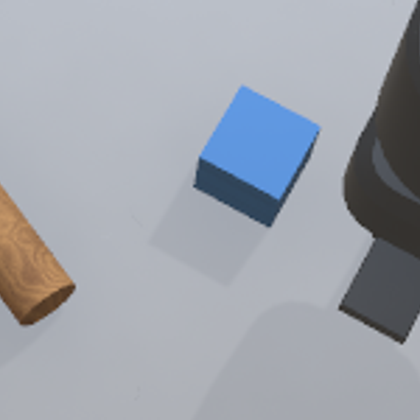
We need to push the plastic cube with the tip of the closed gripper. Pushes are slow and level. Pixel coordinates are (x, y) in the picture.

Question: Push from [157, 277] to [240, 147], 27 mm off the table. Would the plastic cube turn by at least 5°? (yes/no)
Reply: yes
